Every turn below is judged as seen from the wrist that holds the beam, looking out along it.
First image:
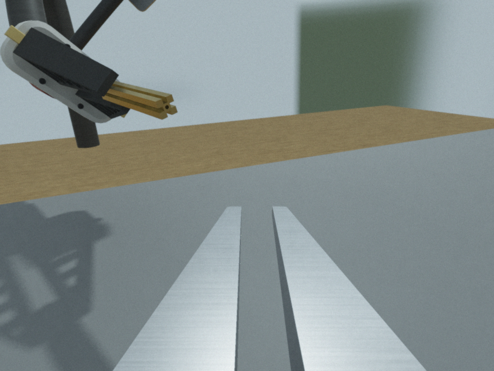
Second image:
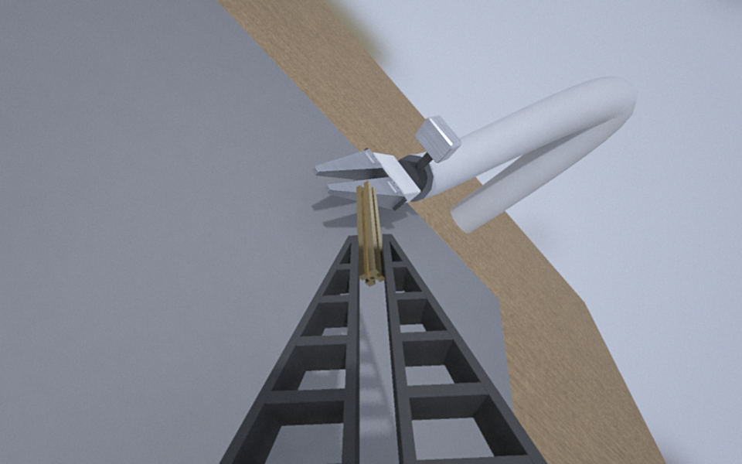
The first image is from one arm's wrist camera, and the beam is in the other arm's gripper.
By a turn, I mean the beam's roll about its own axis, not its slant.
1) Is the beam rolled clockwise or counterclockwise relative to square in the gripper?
counterclockwise
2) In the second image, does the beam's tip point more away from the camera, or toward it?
away
